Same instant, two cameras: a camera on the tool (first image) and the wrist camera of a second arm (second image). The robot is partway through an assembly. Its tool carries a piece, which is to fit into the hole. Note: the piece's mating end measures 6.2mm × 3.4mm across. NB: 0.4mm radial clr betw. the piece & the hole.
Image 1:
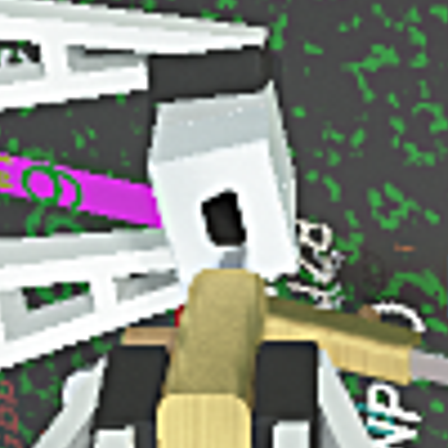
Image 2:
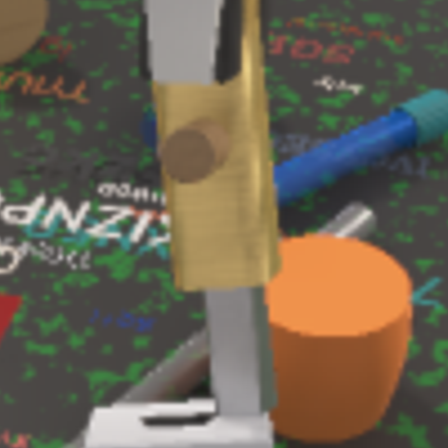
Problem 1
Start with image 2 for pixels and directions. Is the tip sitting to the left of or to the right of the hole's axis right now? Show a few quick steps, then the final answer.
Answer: Tip at (243, 411), hole at (178, 420)
Gap along the axis ≈ 0.6 mm
Pushed straight in, it lands at (243, 417)
Its miss has a component of 65.5 px to the right
Scale that way ≈ 10.4 px/mm
Offset = 65.5 / 10.4 = 6.3 mm
=> right
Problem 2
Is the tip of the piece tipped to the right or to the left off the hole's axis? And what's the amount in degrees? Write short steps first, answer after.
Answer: Tip at (243, 411)
30 mm back along its center line: (211, 102)
If it were straight, that would be at (230, 99)
The difference has a component of 19.3 px to the left
At about 10.93 px/mm, that's 19.3 / 10.93 = 1.8 mm
Its back end leans asin(1.8 / 30) = 3° that way, so its tip points to the right
=> right, 3 degrees
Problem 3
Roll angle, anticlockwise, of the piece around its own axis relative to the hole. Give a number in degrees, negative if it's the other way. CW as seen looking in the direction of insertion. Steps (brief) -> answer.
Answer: Across its tip, its midline runs from (212, 412) to (274, 410)
Matched to the hole, that would run from (212, 414) to (275, 408)
So it's rolled about 14° clockwise
=> -14
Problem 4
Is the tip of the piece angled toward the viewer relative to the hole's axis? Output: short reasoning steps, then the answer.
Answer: If it were straight, the piece would be seen about 75° from end-on
It's seen about 73° from end-on
Its back end leans 75 - 73 = 2° toward the viewer, so its tip points away from the viewer
=> no
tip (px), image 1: (235, 268)
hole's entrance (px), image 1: (223, 219)
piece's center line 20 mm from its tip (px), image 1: (224, 328)
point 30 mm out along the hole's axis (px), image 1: (216, 321)
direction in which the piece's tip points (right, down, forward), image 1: [-0.03, -0.43, 0.90]
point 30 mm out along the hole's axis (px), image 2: (161, 109)
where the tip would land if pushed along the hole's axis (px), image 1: (235, 266)
